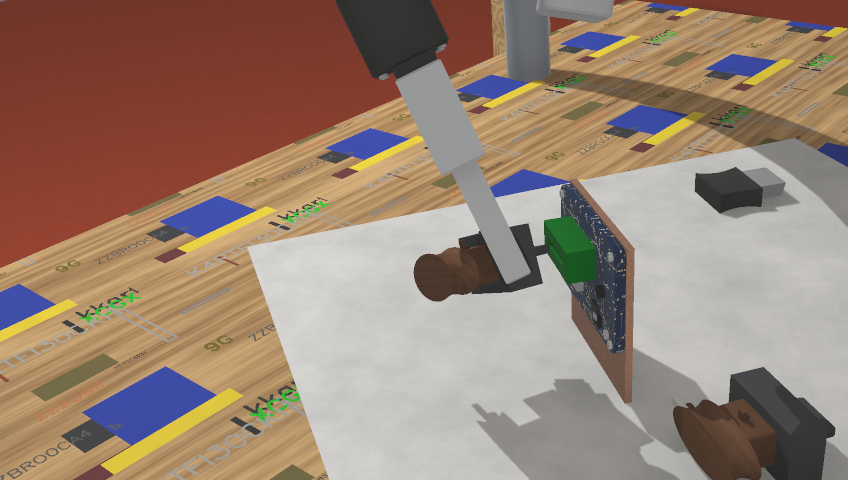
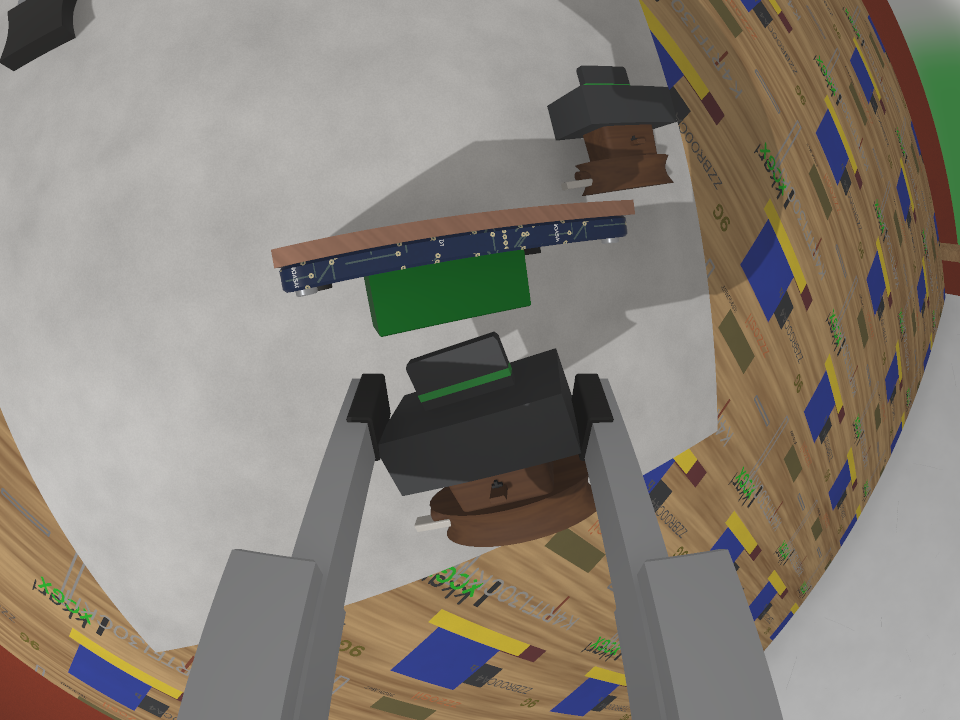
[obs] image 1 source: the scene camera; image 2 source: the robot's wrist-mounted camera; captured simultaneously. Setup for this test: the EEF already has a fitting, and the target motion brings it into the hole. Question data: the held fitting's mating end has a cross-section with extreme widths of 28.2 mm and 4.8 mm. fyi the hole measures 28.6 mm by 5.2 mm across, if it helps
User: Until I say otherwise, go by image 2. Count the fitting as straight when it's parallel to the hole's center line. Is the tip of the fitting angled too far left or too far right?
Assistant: Too far left
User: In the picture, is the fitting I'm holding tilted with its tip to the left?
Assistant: Yes
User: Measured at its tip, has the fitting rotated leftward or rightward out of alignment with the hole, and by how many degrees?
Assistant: Leftward, 13.0°
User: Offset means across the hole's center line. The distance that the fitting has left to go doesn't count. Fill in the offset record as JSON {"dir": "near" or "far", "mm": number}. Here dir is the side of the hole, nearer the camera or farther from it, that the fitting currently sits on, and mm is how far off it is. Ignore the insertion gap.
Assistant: {"dir": "near", "mm": 2.1}
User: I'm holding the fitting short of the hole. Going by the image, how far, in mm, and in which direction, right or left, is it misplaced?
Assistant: 1.5 mm, left
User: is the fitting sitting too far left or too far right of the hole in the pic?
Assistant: too far left
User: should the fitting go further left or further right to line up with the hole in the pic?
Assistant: further right
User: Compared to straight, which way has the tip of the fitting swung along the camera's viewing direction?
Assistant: Toward the camera
